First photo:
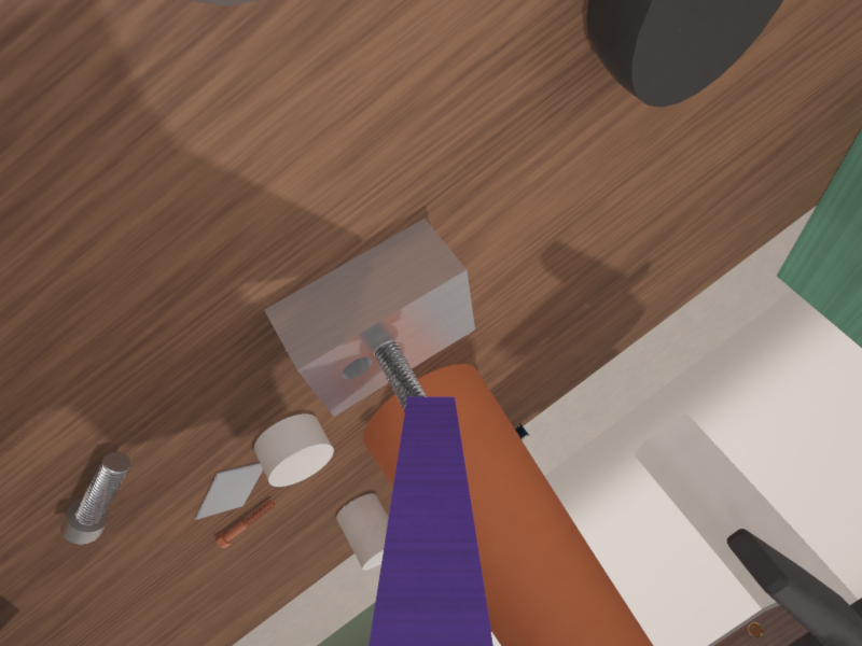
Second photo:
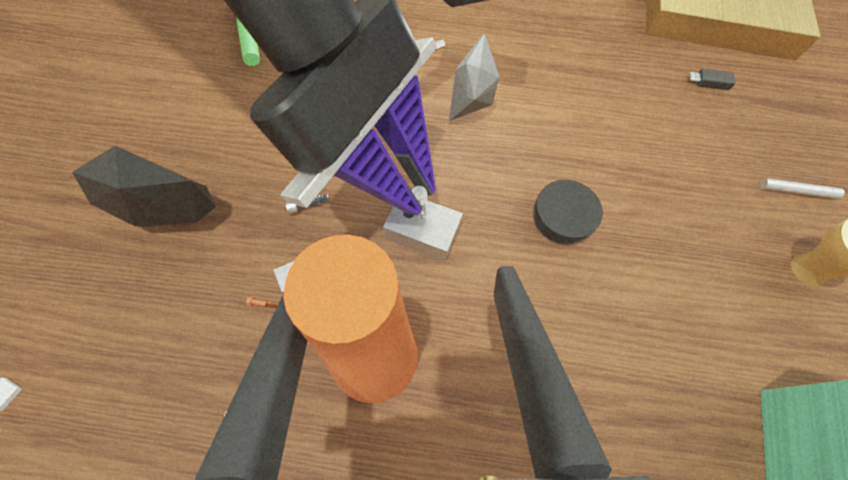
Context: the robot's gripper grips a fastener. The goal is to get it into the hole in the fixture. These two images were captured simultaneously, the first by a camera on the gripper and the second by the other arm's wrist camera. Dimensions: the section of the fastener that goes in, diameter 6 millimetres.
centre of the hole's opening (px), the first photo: x=357, y=368
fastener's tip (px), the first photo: x=385, y=347
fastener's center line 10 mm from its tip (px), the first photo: x=405, y=384
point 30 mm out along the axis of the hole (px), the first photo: x=426, y=480
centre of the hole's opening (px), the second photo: x=408, y=213
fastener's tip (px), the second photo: x=421, y=214
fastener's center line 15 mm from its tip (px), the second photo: x=419, y=202
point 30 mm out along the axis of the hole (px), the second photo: x=408, y=187
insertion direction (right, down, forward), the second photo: [-0.03, 0.41, 0.91]
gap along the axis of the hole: 0.4 mm
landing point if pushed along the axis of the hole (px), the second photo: x=421, y=214
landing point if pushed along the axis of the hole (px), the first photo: x=384, y=346
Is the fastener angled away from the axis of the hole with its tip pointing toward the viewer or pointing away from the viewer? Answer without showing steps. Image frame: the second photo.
away
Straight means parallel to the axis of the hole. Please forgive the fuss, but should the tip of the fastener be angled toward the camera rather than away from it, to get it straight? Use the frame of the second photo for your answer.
Yes
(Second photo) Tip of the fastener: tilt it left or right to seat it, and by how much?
Left by 5°
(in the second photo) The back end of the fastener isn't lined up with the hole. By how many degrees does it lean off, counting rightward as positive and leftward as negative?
-5°
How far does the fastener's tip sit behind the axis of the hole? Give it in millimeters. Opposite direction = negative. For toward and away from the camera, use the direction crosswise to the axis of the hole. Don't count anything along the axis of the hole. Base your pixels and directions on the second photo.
-0.8
